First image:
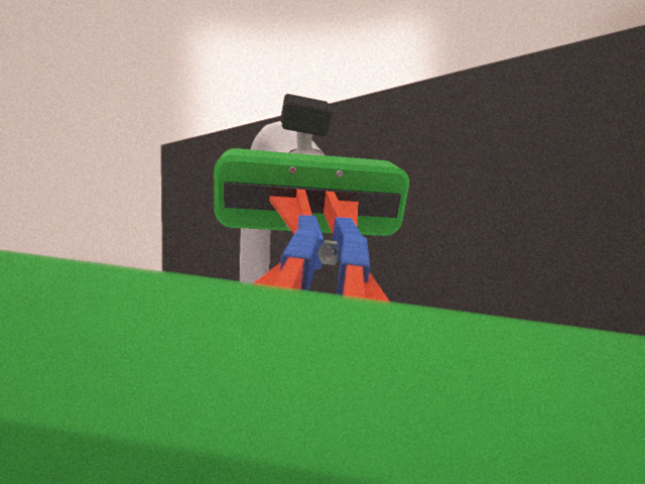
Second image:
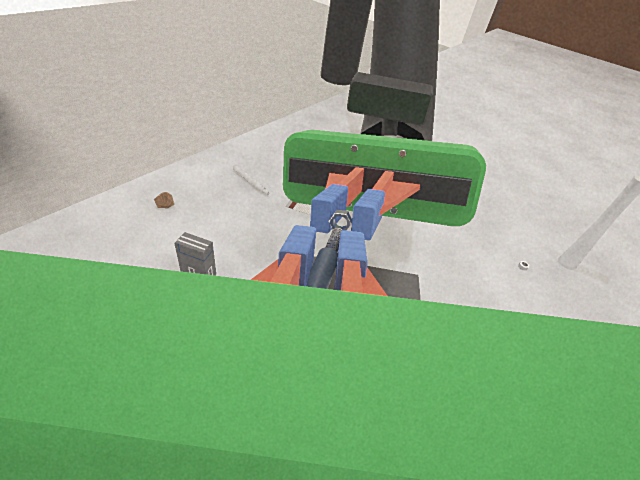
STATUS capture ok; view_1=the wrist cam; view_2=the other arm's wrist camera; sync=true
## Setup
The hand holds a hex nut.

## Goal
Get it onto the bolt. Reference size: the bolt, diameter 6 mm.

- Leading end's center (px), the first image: [329, 250]
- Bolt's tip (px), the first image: [327, 252]
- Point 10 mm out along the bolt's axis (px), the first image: [326, 251]
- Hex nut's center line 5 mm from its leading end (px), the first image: [329, 253]
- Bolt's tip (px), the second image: [338, 232]
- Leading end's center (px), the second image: [339, 223]
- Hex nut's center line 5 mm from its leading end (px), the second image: [341, 219]
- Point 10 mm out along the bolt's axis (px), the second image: [343, 219]
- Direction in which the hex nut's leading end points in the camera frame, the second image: [-0.22, 0.39, -0.89]
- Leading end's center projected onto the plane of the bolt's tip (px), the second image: [336, 231]
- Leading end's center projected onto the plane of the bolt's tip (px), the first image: [329, 251]
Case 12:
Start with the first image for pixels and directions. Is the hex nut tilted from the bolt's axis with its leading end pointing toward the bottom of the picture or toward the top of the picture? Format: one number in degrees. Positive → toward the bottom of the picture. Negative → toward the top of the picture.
-19
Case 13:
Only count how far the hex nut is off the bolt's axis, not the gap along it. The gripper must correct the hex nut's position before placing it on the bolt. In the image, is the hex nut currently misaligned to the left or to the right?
To the right
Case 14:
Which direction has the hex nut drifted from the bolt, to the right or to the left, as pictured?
It has drifted to the right.
